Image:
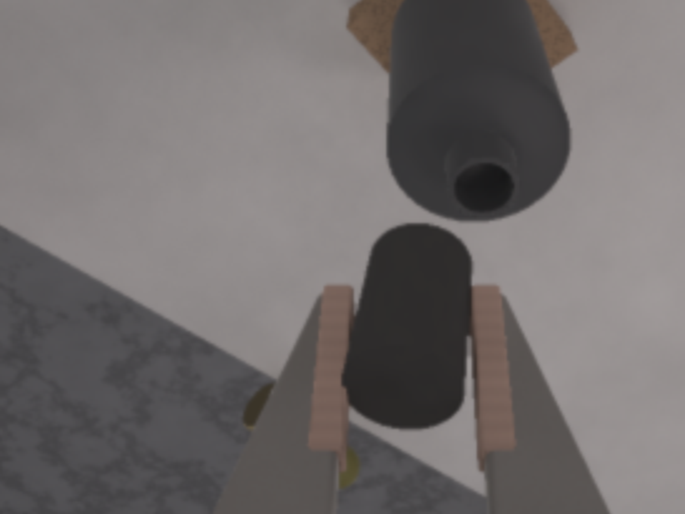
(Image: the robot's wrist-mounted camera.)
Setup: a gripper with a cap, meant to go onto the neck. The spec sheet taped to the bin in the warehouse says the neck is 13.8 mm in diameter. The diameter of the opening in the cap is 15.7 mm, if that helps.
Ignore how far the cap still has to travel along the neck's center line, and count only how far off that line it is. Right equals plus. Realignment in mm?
12.5 mm
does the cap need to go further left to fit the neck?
no
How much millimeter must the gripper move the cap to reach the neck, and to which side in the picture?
12.5 mm to the right
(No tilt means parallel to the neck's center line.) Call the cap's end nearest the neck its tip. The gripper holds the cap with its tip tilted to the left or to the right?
The tip is tilted to the right.
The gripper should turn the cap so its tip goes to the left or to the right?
So the tip goes to the left.
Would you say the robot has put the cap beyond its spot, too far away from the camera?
Yes
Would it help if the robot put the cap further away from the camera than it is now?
No
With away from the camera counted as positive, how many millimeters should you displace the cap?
-4.6 mm
